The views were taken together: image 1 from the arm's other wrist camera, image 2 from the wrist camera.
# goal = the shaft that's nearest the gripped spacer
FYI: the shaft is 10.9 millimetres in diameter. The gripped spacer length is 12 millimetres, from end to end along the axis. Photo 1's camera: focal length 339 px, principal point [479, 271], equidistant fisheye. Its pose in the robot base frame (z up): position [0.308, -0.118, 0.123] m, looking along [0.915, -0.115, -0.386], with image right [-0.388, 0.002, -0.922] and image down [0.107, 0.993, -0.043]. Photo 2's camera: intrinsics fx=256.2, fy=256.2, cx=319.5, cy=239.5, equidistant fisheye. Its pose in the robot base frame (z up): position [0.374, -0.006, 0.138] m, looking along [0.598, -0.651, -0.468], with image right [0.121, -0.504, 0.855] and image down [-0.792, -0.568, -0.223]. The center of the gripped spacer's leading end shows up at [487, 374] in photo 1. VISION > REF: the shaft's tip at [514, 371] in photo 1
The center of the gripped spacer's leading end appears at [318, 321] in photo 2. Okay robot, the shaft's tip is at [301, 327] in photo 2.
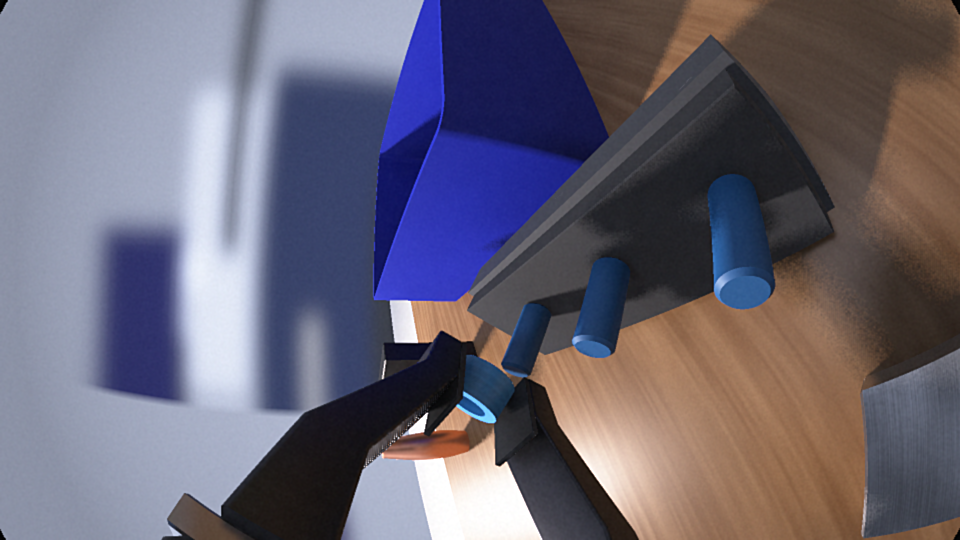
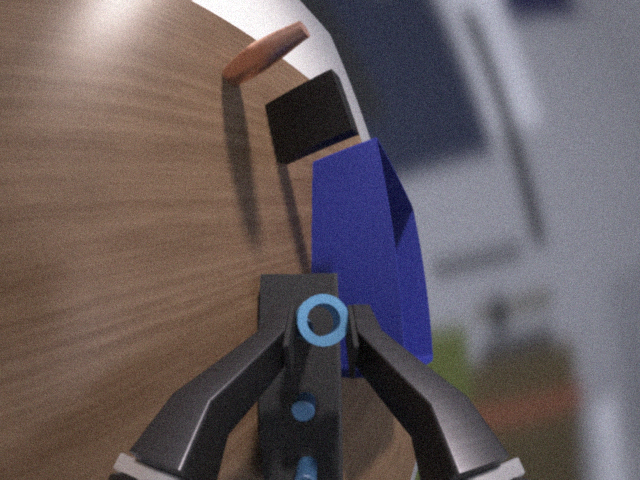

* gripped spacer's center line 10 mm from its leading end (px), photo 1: [470, 398]
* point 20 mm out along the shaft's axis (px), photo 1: [493, 425]
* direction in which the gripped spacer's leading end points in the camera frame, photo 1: [0.52, -0.64, 0.56]
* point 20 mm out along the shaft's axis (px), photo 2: [297, 324]
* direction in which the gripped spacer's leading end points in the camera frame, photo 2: [-0.19, 0.35, 0.92]
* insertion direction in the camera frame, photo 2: [0.00, 0.40, 0.92]
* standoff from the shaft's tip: 5 mm
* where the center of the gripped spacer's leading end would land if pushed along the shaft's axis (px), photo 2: [318, 322]
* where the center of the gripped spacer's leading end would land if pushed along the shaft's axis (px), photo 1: [492, 362]
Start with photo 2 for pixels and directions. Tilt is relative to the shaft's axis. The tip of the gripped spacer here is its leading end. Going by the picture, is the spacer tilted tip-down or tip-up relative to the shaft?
tip-up
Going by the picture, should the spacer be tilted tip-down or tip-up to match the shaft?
tip-down
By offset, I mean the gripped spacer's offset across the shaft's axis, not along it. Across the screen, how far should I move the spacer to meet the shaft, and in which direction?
8 mm to the left
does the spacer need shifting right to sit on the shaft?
no
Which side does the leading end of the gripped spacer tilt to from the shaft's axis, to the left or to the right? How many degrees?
left, 11°
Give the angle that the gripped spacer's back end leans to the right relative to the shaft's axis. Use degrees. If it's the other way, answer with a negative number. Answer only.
11
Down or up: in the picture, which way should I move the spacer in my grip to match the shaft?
down
